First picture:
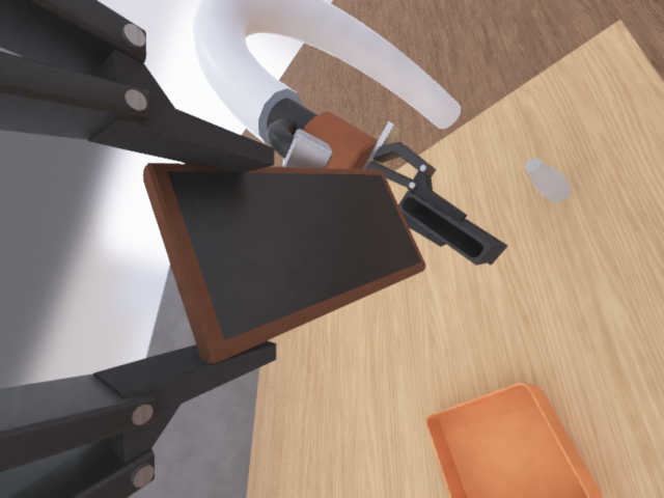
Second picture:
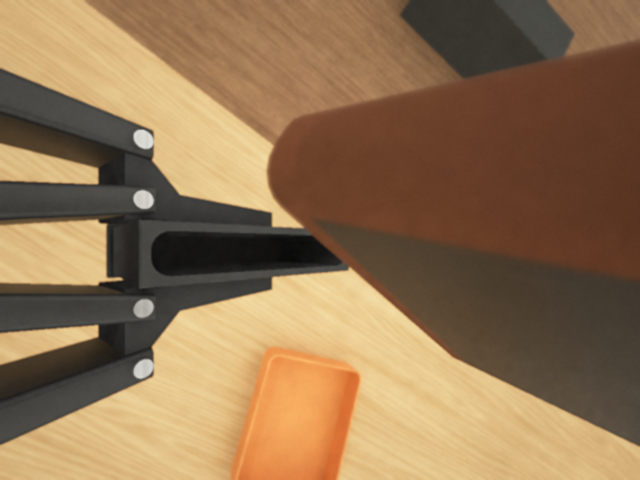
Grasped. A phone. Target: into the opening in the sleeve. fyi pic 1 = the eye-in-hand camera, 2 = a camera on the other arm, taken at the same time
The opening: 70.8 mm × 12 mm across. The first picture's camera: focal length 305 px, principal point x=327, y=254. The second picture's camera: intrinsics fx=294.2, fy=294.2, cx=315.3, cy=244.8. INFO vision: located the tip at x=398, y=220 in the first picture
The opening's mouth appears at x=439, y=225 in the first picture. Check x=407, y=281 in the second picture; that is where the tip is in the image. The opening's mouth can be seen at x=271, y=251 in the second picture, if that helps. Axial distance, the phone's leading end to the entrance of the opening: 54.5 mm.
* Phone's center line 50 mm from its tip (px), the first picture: x=346, y=230
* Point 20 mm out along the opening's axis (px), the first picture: x=429, y=223
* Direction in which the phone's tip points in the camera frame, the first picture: [0.69, -0.17, 0.70]
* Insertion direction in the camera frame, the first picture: [0.62, -0.02, 0.79]
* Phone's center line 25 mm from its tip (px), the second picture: x=600, y=344
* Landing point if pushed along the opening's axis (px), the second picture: x=254, y=265
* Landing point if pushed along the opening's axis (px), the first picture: x=429, y=225
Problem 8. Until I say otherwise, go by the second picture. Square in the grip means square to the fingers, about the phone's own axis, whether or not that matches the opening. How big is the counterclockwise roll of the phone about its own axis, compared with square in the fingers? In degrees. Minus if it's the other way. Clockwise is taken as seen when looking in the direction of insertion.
22.3
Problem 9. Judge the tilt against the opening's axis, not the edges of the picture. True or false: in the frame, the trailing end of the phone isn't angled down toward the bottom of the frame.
False
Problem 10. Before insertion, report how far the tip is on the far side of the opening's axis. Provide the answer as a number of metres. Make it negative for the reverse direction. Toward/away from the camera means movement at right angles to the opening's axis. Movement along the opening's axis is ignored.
-0.0060
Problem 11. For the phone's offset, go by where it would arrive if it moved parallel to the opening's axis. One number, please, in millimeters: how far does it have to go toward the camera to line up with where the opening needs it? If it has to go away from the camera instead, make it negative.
-6.0 mm
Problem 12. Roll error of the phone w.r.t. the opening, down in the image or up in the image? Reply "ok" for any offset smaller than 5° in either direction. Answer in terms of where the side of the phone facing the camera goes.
Up
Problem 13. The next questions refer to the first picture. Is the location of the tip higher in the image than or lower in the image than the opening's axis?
Lower
